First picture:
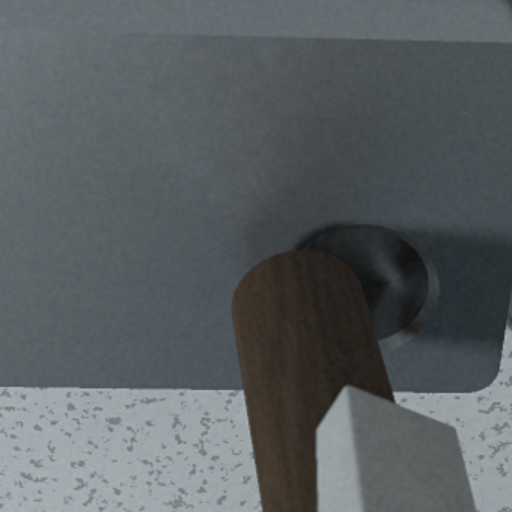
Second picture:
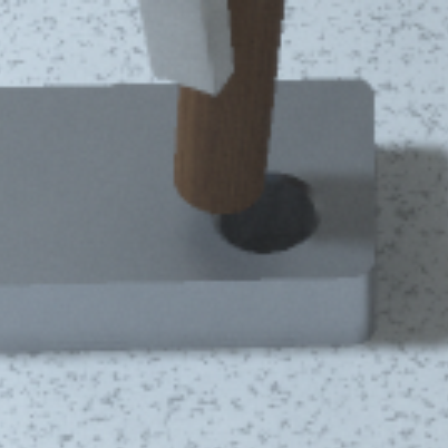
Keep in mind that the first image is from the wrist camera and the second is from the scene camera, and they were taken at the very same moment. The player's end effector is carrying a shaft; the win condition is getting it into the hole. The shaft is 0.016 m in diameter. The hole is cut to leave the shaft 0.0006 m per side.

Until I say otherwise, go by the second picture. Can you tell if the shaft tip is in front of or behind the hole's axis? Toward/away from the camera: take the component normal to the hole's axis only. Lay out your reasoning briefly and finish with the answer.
The second picture: tip at (218, 186), hole at (266, 212)
The first picture: tip at (295, 295), hole at (361, 292)
Let g be the gap along the axis, d the offset away from the second picture's camera, and s the offset to the right in the second picture
s ≈ -8.1 mm
In the second picture it looks 5.0 mm out along the axis: 0.7 g + 0.71 d + 0.01 s = 5.0
In the first picture it looks -0.3 mm out along the axis: 0.55 g - 0.84 d + 0.02 s = -0.3
Solving: g = 4.3 mm, d = 3.0 mm
Answer: Behind

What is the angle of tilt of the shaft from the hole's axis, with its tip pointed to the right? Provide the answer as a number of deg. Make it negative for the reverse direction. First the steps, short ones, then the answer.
Tip at (218, 186)
30 mm back along its center line: (229, 60)
If it were straight, that would be at (205, 52)
The difference has a component of 23.8 px to the right
At about 6.11 px/mm, that's 23.8 / 6.11 = 3.9 mm
Its tail end leans asin(3.9 / 30) = 7° that way, so its tip points to the left
Answer: -7

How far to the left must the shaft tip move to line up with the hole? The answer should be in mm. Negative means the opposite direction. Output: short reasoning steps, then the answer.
Tip at (218, 186), hole at (266, 212)
Gap along the axis ≈ 4.2 mm
Pushed straight in, it lands at (220, 204)
Its miss has a component of 45.7 px to the left
Scale that way ≈ 5.67 px/mm
Offset = 45.7 / 5.67 = 8.1 mm
Answer: -8.1

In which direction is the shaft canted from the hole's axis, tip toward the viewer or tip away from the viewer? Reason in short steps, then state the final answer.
If it were straight, the shaft would be seen about 45° from end-on
It's seen about 42° from end-on
Its tail end leans 45 - 42 = 3° toward the viewer, so its tip points away from the viewer
Answer: Away

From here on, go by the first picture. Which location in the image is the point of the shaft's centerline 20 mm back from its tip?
(319, 403)

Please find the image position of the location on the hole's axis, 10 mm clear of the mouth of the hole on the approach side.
(364, 338)

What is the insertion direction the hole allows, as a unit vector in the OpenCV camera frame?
[-0.02, -0.60, 0.80]

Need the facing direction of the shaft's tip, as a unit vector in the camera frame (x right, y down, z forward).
[-0.16, -0.64, 0.75]

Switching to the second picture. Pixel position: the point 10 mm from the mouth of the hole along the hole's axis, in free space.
(263, 170)

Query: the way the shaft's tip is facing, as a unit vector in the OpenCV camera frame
[-0.08, 0.45, 0.89]

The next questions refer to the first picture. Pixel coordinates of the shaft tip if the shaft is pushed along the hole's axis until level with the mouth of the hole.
(295, 276)

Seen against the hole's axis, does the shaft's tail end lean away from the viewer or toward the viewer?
Away

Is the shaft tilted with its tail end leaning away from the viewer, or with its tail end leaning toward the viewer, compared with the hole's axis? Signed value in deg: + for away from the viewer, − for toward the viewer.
4
